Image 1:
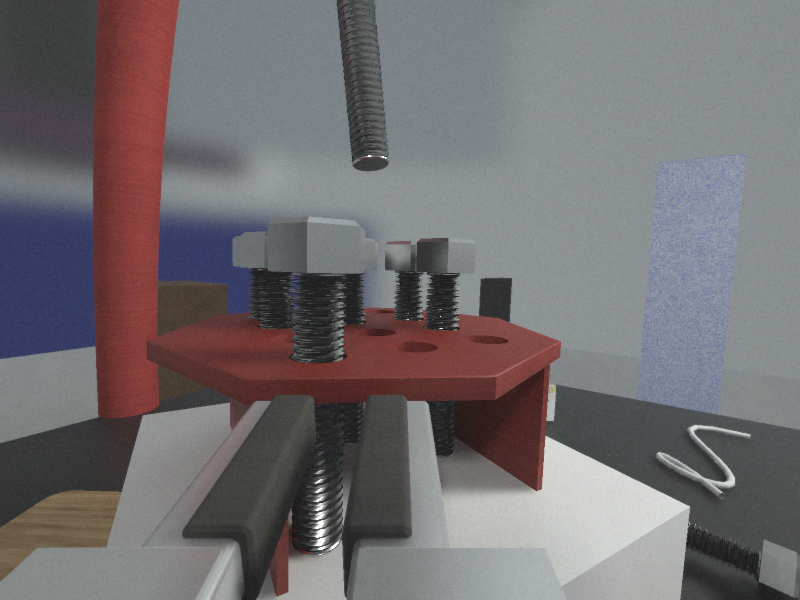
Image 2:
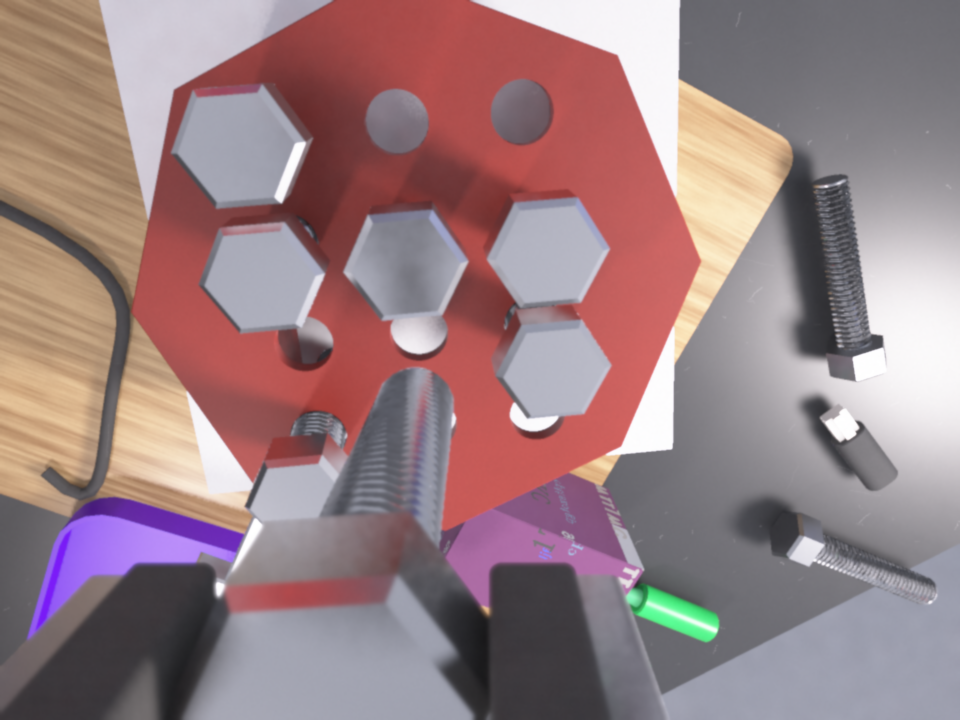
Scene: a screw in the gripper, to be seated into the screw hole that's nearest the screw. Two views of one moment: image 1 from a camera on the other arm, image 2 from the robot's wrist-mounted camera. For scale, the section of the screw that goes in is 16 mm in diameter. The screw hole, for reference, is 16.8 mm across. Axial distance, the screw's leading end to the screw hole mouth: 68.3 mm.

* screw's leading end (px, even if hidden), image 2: (415, 403)
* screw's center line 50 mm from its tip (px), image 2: (388, 501)
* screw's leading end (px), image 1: (371, 165)
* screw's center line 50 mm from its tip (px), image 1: (359, 44)
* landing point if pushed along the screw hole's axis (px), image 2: (417, 306)
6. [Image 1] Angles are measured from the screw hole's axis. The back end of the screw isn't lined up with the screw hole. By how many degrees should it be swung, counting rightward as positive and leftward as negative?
+7°
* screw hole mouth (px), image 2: (419, 333)
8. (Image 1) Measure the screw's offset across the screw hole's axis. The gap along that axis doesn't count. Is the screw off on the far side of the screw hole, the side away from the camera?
Yes
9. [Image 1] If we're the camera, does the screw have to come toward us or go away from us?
toward us
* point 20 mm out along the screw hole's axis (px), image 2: (418, 358)
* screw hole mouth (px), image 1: (375, 332)
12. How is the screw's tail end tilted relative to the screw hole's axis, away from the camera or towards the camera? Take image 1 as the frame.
away
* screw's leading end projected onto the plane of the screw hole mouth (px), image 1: (367, 328)
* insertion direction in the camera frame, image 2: [-0.07, -0.35, 0.93]
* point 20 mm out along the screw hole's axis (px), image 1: (376, 283)
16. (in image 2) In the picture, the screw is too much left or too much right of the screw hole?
Too much left
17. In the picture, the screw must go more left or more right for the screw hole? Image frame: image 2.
More right
